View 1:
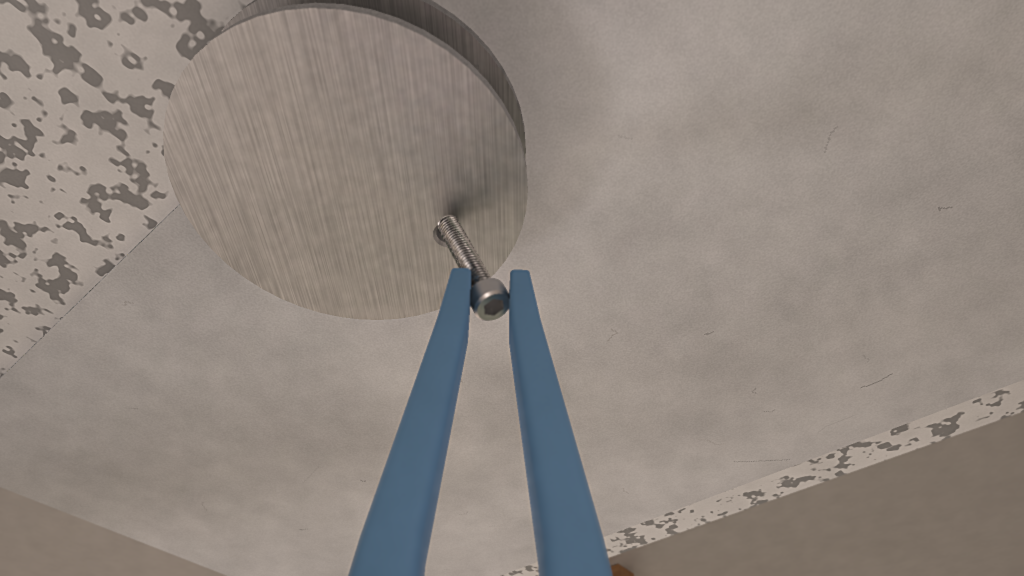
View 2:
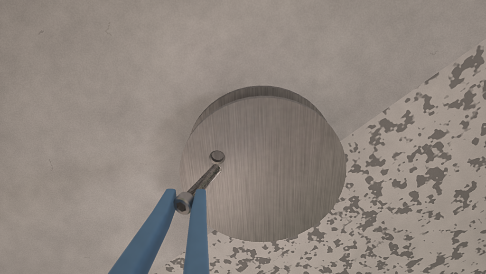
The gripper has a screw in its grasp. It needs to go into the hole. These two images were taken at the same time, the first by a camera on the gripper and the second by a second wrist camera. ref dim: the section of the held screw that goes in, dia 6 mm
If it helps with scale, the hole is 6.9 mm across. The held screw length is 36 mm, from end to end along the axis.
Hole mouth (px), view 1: [448, 235]
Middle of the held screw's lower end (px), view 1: [447, 223]
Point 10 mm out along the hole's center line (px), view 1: [445, 257]
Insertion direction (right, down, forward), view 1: [-0.01, -0.66, 0.75]
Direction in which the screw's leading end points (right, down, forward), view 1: [-0.37, -0.61, 0.70]
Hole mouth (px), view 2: [217, 157]
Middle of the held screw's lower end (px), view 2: [216, 168]
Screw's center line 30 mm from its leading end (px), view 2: [188, 199]
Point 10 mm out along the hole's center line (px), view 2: [215, 166]
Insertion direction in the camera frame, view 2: [0.00, -0.40, 0.91]
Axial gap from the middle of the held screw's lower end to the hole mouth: 2.4 mm
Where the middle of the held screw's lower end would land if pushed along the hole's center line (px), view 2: [217, 166]
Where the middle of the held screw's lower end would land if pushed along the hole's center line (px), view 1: [448, 218]
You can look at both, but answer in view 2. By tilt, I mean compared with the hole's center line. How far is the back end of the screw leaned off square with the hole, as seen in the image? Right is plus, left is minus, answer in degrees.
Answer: -21°
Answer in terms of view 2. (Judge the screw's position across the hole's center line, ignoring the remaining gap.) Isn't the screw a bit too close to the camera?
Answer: No
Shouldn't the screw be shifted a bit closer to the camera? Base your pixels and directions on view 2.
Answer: Yes
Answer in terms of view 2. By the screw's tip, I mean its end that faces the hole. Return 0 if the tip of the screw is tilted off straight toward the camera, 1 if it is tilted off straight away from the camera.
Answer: 0
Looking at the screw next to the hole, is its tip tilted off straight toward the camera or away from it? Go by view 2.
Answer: Its tip is tilted off toward the camera.
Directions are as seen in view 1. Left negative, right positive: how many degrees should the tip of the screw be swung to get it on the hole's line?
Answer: 21°
